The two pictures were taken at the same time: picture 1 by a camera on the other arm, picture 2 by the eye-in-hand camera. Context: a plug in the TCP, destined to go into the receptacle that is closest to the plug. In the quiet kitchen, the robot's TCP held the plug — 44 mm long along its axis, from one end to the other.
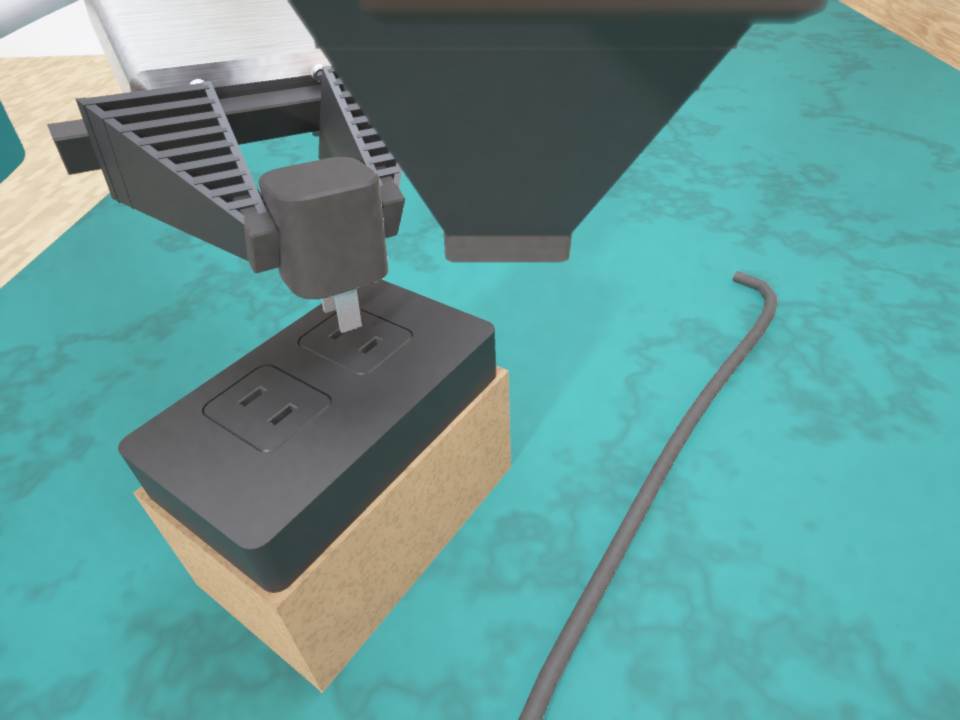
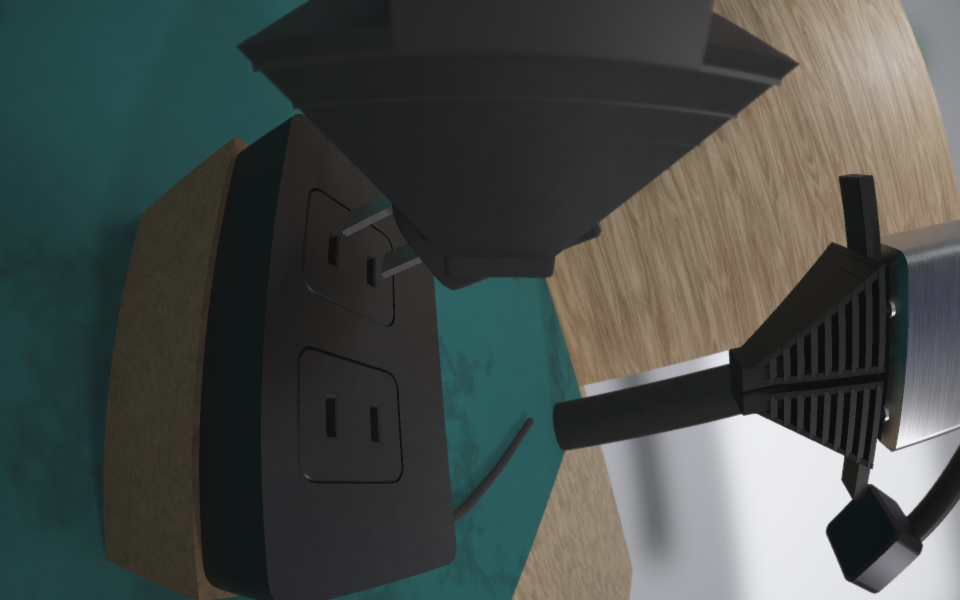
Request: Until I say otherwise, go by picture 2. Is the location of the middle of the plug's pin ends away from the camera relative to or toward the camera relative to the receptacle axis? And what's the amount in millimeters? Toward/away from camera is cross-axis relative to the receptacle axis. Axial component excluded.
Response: toward, 3.0 mm
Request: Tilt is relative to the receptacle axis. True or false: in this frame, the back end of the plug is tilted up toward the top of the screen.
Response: True
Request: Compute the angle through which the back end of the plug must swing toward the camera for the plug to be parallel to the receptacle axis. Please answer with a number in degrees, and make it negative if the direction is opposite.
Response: 3
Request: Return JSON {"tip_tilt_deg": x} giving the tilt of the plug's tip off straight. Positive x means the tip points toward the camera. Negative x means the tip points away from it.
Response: {"tip_tilt_deg": 3}
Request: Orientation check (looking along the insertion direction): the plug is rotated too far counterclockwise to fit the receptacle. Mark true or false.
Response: False
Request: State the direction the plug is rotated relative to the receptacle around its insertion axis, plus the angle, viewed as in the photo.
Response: clockwise, 21°
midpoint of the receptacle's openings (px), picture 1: (355,337)
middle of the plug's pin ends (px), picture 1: (342,319)
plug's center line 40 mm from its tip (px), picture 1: (321,192)
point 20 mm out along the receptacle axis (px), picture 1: (342,283)
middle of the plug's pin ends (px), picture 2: (365,246)
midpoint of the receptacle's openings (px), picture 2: (353,259)
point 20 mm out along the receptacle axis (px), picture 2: (432,229)
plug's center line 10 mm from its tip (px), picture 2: (405,227)
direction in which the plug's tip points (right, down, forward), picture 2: [-0.88, 0.32, 0.34]
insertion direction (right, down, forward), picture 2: [-0.89, 0.25, 0.37]
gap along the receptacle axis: 6.0 mm
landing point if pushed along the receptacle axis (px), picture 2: (343,255)
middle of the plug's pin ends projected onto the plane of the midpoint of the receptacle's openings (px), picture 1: (346,334)
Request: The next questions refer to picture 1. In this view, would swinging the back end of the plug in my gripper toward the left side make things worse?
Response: No
